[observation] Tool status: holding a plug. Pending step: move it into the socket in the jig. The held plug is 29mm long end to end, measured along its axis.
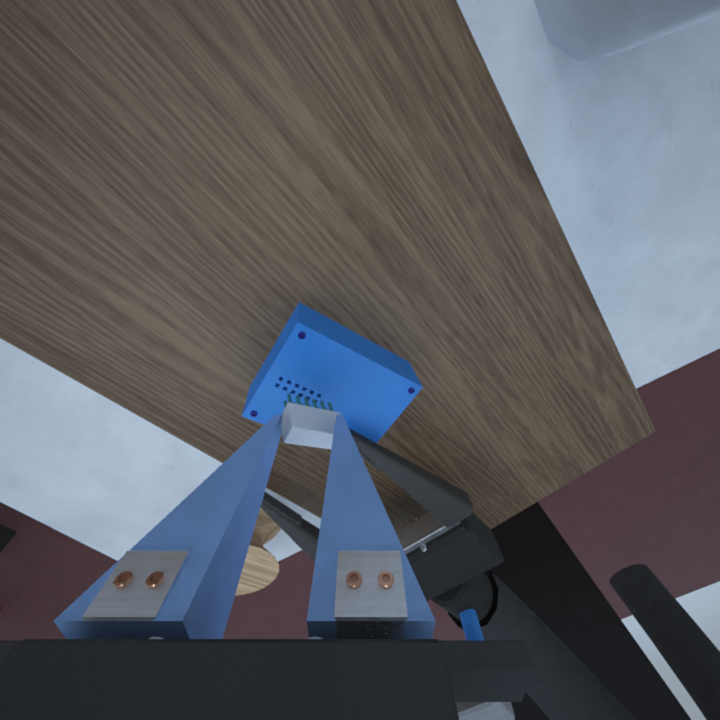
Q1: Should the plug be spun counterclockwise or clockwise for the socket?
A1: Clockwise

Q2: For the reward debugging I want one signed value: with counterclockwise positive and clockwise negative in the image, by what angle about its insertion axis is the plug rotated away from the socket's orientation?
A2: 6°

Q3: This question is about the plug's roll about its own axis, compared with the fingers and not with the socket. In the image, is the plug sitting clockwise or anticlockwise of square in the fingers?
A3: clockwise

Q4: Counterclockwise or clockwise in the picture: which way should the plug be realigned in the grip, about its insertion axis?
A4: counterclockwise

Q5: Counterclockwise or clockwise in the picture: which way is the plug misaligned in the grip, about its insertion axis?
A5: clockwise

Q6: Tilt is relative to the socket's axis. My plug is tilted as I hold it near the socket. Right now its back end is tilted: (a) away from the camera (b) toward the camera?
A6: a

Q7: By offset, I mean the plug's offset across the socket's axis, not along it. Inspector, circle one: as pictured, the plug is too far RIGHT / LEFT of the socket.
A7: Right

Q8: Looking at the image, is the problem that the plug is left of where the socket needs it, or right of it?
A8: It's right of it.

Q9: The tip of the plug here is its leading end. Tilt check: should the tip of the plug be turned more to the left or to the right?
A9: right

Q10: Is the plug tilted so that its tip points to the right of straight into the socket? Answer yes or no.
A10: no
